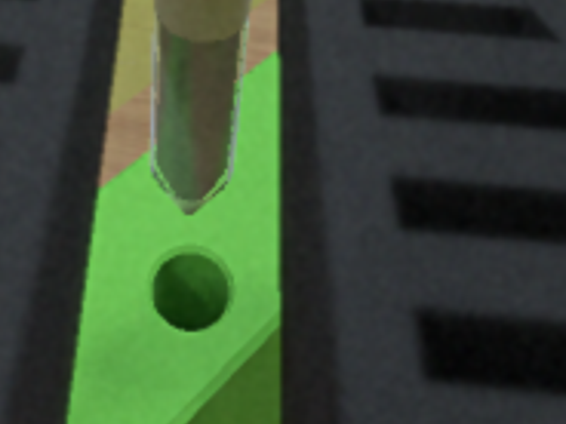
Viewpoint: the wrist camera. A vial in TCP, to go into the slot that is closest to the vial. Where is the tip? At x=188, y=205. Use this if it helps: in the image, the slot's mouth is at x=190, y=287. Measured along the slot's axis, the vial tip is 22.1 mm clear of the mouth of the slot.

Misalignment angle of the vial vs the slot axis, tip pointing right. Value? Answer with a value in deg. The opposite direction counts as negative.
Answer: -1
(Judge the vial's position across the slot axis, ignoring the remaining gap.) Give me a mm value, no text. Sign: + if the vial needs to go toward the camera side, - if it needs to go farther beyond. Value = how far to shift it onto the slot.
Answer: -3
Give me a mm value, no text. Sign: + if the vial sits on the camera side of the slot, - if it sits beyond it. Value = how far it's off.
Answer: 3
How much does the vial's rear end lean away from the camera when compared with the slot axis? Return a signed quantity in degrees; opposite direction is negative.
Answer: -2
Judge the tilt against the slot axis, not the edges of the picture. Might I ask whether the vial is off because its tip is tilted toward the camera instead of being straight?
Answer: No
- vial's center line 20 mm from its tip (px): x=195, y=101
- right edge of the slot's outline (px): x=229, y=289
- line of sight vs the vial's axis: 32°
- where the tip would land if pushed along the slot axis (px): x=185, y=307
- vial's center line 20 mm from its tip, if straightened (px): x=192, y=95
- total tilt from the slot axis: 2°
